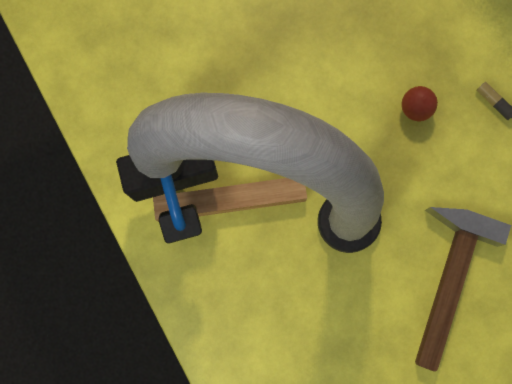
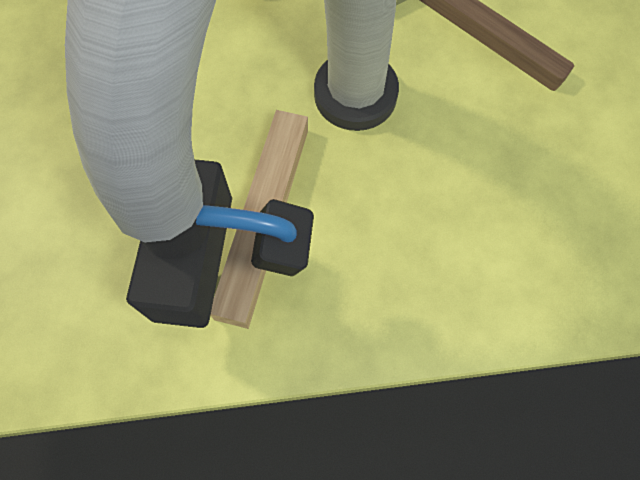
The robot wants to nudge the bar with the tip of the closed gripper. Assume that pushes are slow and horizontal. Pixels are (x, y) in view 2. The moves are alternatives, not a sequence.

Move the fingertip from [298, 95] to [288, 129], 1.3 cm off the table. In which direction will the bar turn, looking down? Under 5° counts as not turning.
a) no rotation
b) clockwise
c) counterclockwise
a

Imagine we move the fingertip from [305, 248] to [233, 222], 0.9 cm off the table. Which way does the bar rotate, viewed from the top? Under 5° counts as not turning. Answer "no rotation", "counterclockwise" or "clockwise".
clockwise

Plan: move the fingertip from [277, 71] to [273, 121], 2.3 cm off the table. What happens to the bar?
It slides along with almost no turn.

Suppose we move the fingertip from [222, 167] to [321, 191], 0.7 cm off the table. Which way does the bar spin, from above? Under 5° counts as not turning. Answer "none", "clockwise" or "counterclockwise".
clockwise

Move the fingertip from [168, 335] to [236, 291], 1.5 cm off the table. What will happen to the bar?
It slides, and turns counterclockwise by about 10° (seen from above).

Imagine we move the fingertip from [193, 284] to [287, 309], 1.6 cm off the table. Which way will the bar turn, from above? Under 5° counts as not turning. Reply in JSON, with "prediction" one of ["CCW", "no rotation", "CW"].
{"prediction": "CCW"}
